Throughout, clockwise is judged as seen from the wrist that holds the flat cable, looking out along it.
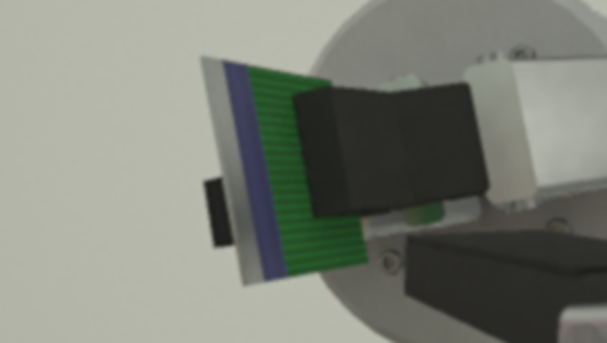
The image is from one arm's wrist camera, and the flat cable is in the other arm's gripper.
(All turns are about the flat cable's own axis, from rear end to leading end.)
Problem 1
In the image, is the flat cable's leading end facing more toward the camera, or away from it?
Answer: toward
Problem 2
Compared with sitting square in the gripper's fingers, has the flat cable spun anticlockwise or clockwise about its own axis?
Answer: clockwise
